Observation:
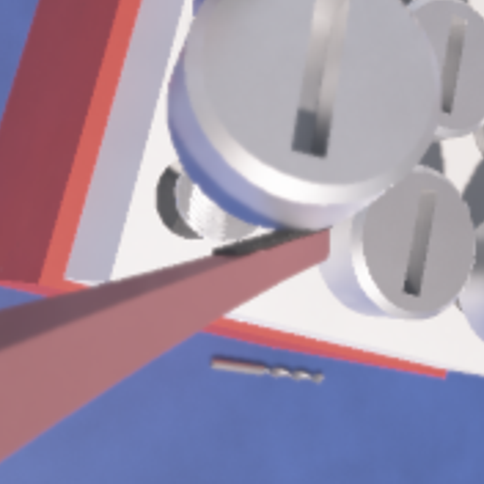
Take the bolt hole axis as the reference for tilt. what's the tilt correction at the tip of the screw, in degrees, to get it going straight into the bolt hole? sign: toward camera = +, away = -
+11°
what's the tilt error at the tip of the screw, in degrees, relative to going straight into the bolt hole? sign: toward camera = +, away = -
-11°
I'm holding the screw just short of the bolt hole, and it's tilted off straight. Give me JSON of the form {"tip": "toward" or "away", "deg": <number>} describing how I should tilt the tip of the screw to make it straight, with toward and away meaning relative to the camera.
{"tip": "toward", "deg": 11}
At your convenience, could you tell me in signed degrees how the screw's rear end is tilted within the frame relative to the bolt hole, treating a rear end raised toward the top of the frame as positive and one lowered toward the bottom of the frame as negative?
+13°
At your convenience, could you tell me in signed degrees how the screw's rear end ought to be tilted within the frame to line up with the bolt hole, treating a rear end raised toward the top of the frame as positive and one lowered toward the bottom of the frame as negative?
-13°
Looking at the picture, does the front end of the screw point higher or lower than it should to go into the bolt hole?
lower
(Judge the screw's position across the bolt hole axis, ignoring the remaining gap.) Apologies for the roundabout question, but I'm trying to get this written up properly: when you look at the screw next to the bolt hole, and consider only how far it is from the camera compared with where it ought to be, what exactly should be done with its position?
Move it farther from the camera
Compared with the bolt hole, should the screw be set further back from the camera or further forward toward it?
Further back
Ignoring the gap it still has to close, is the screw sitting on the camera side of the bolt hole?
Yes
